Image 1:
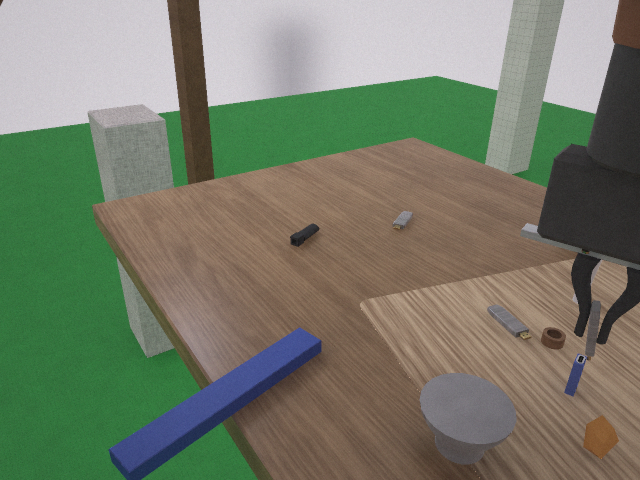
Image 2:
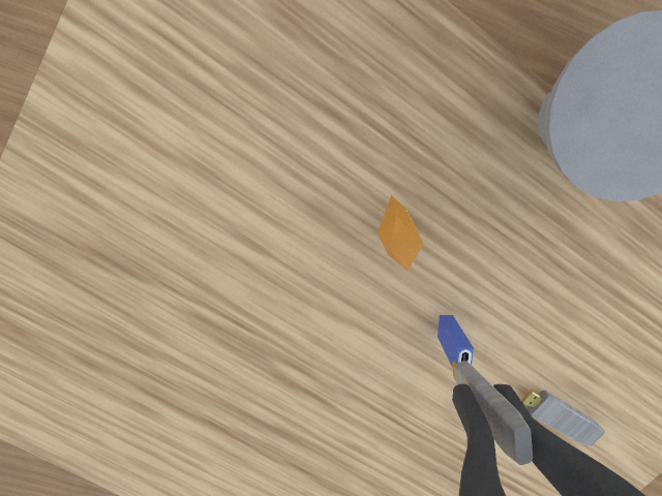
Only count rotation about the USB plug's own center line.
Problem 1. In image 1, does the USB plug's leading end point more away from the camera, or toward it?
away
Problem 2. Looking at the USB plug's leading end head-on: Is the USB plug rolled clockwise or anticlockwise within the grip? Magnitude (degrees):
clockwise, 9 deg
